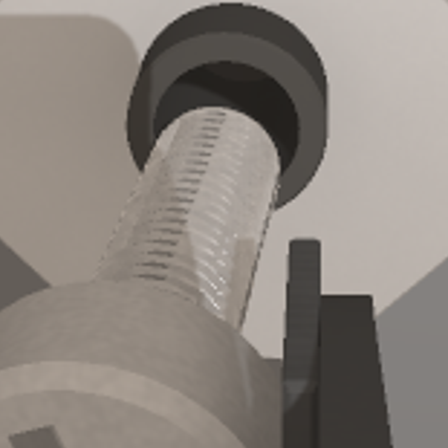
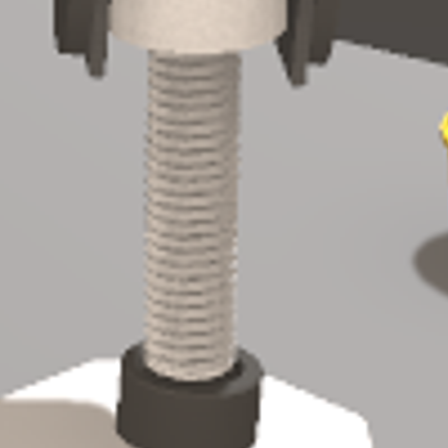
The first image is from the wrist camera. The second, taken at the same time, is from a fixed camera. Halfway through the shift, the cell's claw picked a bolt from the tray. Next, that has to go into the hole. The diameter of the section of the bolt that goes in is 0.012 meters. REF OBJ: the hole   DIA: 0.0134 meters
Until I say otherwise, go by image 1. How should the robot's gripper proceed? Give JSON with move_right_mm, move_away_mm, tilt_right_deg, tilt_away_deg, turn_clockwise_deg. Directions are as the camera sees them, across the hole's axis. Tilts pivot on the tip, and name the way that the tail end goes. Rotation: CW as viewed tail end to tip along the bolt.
{"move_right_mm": 0.3, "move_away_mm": -2.9, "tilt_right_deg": 4, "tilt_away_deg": -1, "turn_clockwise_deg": 0}
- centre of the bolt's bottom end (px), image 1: (217, 164)
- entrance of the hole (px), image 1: (226, 130)
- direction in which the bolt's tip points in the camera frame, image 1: [0.07, -0.26, 0.96]
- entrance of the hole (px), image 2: (192, 363)
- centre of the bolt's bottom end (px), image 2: (189, 361)
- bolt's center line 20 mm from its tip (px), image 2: (191, 218)
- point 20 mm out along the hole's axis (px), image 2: (205, 221)
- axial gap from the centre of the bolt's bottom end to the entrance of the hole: 1.6 mm
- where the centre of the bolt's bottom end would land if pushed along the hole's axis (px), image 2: (188, 372)
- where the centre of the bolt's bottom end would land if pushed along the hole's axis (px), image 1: (218, 158)
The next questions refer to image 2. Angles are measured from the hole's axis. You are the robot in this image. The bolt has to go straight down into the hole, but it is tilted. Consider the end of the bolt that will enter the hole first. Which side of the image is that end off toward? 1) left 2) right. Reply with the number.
2
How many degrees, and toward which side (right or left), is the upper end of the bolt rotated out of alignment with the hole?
4.1° to the left
